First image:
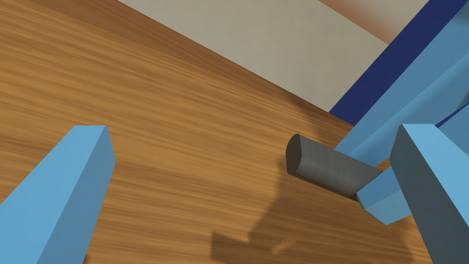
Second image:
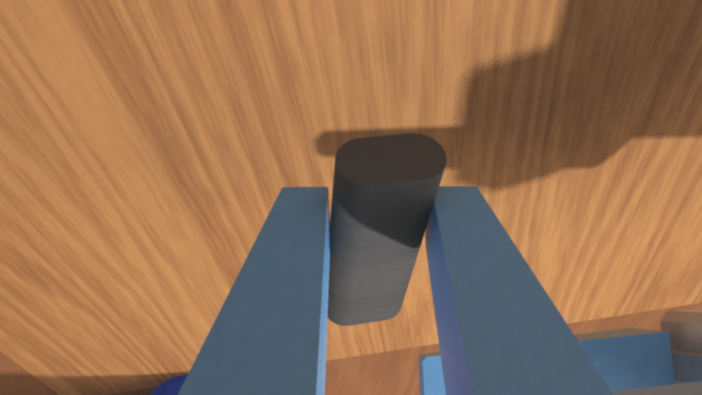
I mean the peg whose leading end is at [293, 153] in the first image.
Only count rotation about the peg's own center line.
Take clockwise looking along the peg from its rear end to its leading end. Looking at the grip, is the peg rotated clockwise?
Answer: No

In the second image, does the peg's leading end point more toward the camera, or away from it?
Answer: Away

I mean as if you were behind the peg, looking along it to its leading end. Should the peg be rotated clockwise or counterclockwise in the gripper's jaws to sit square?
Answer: Clockwise
